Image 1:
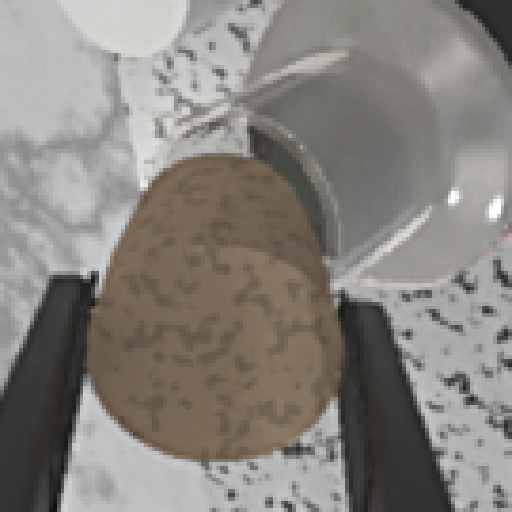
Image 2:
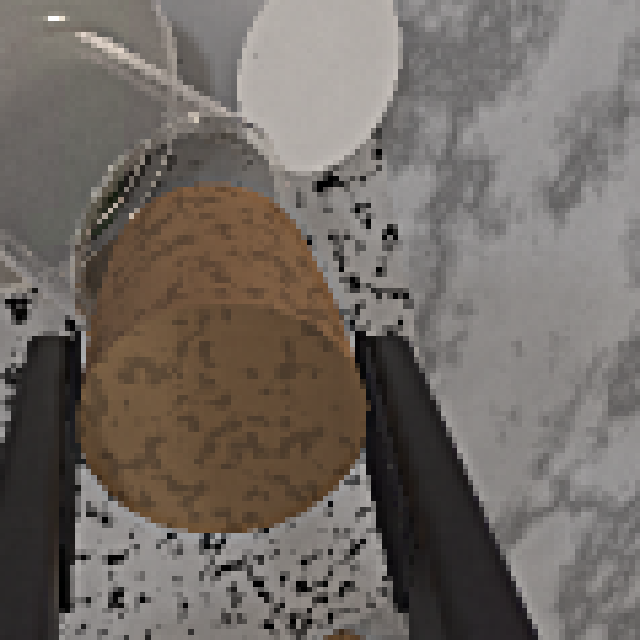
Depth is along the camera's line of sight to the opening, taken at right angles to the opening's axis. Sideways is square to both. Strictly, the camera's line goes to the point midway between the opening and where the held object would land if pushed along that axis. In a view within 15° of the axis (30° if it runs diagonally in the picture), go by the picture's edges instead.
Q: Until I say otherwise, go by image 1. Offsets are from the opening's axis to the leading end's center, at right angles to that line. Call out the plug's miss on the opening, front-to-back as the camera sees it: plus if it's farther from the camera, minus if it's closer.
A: -1 mm
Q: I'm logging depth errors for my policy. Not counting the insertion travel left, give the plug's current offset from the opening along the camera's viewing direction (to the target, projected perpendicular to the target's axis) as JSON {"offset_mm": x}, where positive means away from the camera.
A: {"offset_mm": -1}
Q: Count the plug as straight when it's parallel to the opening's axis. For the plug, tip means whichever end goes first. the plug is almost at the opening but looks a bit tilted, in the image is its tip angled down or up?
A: its tip is angled up.
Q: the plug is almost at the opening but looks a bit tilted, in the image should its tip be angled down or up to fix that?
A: its tip should be angled down.
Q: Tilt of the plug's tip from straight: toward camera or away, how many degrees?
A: Away, 25.2°
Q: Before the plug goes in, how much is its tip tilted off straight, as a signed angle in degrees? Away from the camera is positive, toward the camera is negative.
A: +25.2°
